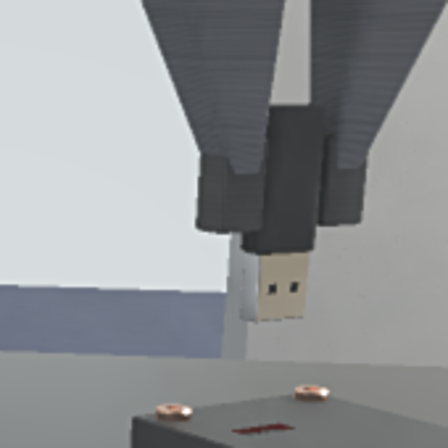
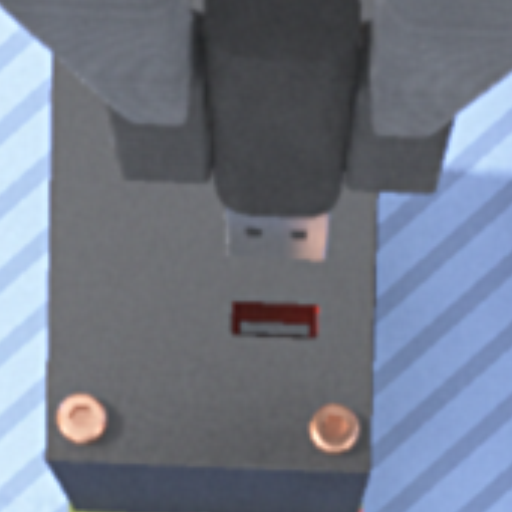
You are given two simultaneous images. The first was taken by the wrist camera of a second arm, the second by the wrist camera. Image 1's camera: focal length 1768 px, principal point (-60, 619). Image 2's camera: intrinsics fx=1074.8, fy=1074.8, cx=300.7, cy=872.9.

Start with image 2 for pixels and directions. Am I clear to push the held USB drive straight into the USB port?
Yes. It's lined up and straight, so push it straight in.
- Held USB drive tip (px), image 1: (272, 318)
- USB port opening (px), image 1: (263, 429)
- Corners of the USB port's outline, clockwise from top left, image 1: (229, 430), (279, 423), (297, 428), (247, 436)
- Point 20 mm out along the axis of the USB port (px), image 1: (272, 321)
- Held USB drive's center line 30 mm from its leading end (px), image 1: (285, 146)
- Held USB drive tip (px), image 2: (276, 240)
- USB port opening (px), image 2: (274, 319)
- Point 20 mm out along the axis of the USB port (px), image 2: (276, 242)
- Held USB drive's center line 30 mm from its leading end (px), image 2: (281, 66)
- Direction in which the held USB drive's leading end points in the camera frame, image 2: [-0.04, -0.04, 1.00]
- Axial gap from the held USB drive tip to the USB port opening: 20.5 mm
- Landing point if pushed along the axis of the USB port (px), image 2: (274, 320)
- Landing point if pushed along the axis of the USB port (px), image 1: (263, 429)

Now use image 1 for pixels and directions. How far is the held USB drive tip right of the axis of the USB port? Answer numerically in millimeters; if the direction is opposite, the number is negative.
0.0
